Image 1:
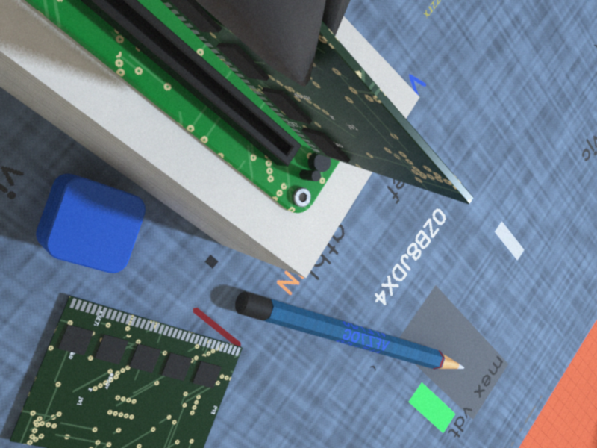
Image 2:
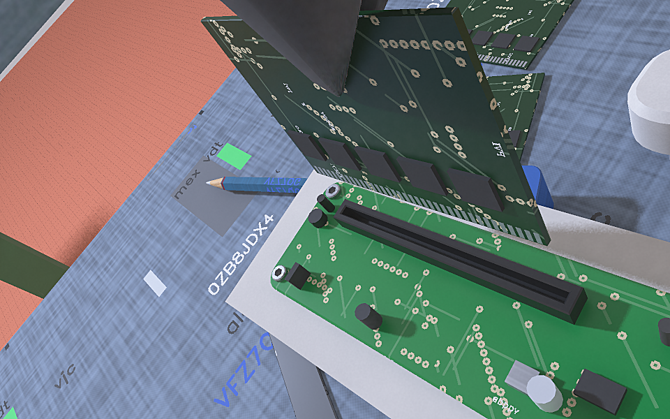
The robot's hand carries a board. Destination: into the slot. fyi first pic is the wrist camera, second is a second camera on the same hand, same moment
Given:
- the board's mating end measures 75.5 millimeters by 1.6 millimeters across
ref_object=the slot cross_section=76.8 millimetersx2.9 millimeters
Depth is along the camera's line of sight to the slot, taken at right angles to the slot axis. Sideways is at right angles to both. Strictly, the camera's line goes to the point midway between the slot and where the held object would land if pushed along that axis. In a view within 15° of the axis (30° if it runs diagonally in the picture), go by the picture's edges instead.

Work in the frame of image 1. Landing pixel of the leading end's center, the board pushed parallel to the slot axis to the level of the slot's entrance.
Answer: [177, 59]
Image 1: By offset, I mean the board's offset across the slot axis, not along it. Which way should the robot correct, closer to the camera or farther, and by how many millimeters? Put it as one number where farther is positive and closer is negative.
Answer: +2 mm
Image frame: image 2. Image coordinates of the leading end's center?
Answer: [410, 200]
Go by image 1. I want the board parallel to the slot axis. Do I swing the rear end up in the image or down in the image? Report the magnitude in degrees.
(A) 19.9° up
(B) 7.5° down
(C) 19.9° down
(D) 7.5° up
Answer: D
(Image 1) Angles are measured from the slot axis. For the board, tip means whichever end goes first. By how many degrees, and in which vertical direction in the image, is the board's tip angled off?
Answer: 7.5° up
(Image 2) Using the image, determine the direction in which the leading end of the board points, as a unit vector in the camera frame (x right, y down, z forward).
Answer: [0.48, 0.61, 0.63]
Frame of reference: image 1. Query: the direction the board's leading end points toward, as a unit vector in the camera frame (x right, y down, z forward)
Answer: [-0.48, -0.26, 0.84]
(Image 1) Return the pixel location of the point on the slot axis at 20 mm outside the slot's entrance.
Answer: [216, 54]
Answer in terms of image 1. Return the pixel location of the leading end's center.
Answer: [214, 48]
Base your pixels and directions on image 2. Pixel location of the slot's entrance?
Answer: [436, 245]
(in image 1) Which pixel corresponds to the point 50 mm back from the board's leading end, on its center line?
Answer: [330, 58]
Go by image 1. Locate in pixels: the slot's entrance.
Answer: [187, 62]
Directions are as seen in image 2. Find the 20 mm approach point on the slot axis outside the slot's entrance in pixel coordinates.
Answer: [409, 211]
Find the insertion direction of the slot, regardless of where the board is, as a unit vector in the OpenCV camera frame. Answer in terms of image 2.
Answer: [0.49, 0.50, 0.71]
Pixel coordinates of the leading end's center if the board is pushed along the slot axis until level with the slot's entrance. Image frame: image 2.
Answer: [444, 245]
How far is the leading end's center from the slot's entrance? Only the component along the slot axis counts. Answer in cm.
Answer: 2.5 cm
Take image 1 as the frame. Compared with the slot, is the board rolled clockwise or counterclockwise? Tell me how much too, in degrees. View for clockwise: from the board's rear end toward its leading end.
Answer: clockwise, 1.2°
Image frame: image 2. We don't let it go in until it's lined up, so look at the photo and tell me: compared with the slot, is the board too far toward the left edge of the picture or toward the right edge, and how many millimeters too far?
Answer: Toward the right edge, 2 mm
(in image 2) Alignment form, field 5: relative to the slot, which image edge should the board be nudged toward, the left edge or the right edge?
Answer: Left edge
